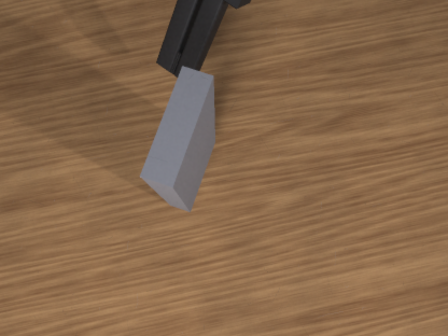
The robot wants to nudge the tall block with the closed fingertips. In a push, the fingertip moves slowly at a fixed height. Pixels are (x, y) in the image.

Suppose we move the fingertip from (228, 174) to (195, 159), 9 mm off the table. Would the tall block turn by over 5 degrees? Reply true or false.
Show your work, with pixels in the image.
In the image, it goes mostly left.
The center of mass is at (187, 154). Projected to the push's height, it's at (192, 171).
The push's line passes above the center of mass.
Pushing left, above the center of mass, turns it counterclockwise.
Answer: true
